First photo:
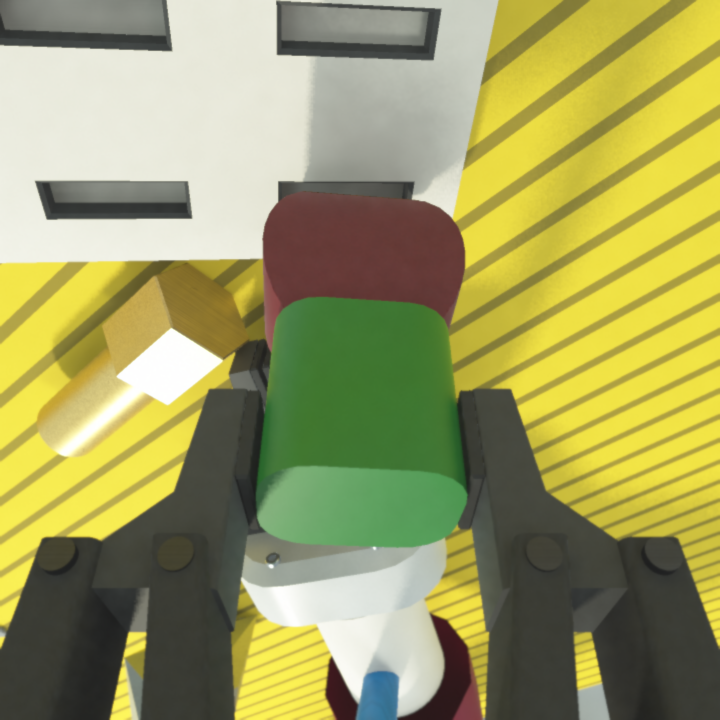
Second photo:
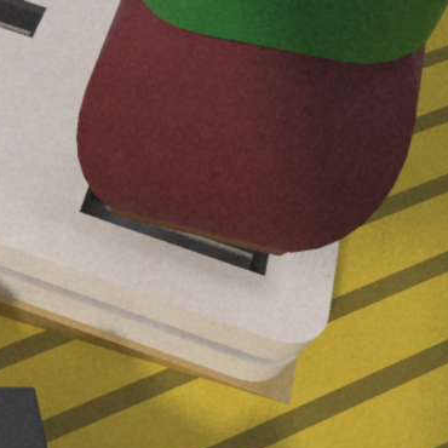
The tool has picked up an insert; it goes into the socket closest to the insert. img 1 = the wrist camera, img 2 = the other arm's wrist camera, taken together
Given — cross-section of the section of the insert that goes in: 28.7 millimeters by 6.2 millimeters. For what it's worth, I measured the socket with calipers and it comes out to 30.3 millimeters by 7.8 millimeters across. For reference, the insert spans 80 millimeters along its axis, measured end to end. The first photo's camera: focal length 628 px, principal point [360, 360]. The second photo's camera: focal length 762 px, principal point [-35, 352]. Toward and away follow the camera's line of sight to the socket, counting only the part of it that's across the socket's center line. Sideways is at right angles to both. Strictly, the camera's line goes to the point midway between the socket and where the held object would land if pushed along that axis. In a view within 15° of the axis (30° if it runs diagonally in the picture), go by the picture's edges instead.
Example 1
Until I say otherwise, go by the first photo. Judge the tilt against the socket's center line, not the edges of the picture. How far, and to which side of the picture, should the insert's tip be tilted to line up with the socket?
8.7° to the left
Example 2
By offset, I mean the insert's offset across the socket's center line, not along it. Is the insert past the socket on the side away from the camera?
Yes
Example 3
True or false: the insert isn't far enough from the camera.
False
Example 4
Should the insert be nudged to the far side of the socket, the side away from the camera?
No
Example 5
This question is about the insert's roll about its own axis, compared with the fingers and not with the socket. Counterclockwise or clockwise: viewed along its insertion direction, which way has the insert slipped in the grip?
It has slipped clockwise in the grip.
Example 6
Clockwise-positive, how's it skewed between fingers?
+5.1°
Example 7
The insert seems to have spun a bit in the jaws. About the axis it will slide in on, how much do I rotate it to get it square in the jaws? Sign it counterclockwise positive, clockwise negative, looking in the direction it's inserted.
5.1°
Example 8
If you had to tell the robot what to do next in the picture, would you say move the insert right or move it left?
I'd say move it left.
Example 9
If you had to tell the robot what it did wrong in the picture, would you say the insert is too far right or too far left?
I'd say it's too far right.
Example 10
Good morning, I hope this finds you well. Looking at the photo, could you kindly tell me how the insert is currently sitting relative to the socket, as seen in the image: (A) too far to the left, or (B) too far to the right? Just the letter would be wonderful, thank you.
B
